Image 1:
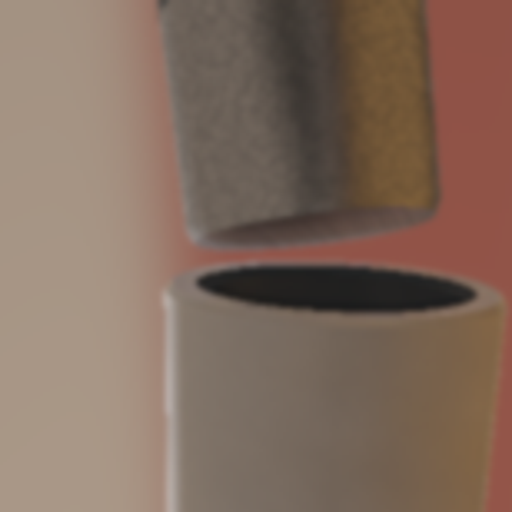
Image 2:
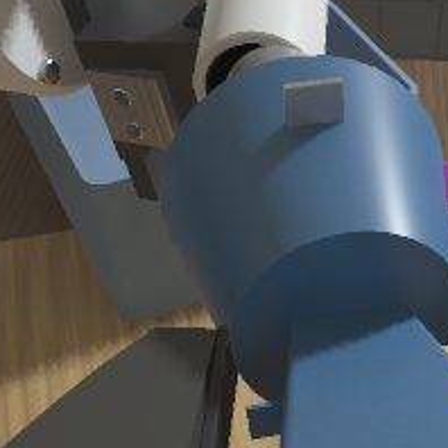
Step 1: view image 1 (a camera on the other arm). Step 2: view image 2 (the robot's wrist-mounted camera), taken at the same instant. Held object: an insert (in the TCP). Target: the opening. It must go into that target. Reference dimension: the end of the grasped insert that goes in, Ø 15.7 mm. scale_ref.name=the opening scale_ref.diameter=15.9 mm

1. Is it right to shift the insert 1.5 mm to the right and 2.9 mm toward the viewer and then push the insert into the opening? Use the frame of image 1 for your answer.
No. Swing the insert's rear end 9° to the right and 14° toward the viewer, pivoting on its tip. Then make that move, and push it straight in.
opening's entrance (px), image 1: (336, 286)
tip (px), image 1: (315, 230)
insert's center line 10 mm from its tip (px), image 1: (296, 49)
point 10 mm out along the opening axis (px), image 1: (345, 99)
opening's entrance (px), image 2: (258, 90)
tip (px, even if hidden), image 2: (273, 92)
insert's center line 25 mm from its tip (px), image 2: (300, 177)
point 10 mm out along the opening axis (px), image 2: (252, 132)
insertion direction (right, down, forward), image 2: [0.01, -0.83, 0.56]
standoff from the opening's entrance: 2.7 mm
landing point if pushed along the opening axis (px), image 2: (274, 81)
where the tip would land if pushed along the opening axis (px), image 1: (313, 277)
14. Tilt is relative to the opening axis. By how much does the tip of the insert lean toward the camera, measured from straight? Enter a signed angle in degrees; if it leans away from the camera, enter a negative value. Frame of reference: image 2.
-13°
